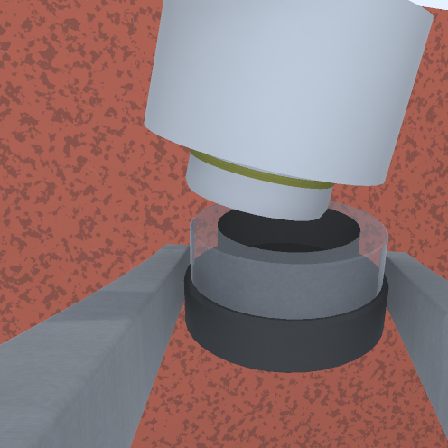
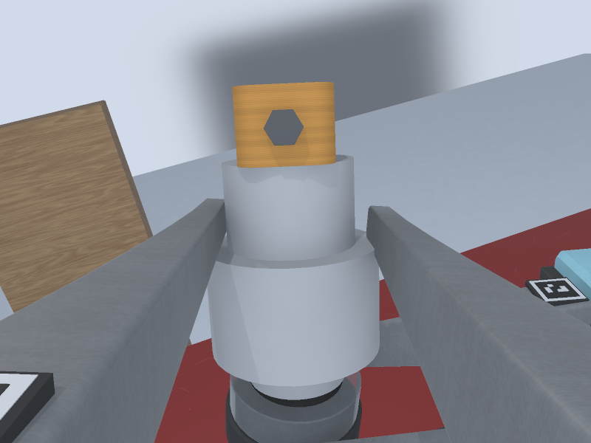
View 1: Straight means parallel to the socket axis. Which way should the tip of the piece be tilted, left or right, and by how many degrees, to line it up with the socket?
Right, 11 degrees

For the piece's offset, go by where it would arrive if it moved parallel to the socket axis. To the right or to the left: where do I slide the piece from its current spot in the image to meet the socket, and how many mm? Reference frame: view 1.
To the right, 7.6 mm

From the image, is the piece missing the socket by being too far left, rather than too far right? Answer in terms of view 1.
Yes

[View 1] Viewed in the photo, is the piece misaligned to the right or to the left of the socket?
Left

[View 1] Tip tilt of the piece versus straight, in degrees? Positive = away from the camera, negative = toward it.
-6°
